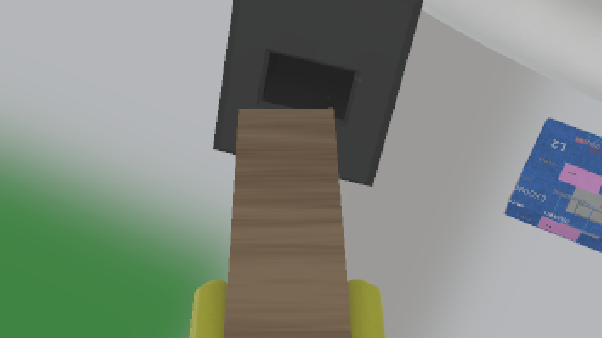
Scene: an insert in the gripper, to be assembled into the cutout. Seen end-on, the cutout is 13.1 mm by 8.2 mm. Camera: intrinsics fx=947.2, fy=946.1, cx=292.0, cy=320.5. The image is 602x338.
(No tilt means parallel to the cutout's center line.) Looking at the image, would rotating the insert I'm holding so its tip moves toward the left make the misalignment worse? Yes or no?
Yes

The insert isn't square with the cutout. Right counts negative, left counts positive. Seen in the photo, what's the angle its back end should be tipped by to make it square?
10°

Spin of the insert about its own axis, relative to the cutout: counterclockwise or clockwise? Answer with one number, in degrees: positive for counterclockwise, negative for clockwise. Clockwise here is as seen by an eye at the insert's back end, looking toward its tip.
10

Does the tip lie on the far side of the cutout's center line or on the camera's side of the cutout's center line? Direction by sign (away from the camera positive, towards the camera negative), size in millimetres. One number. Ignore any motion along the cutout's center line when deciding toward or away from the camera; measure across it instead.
-1.8

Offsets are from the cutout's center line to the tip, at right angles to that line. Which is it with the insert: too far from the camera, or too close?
Too close to the camera, 1.8 mm.
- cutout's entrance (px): (307, 88)
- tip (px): (286, 133)
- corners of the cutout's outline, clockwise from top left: (269, 53), (354, 73), (343, 122), (260, 102)
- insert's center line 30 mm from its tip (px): (287, 274)
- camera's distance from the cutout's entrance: 14.8 cm
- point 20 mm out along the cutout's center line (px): (286, 153)
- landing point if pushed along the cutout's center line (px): (304, 76)
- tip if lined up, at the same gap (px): (288, 146)
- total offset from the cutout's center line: 2.0 mm
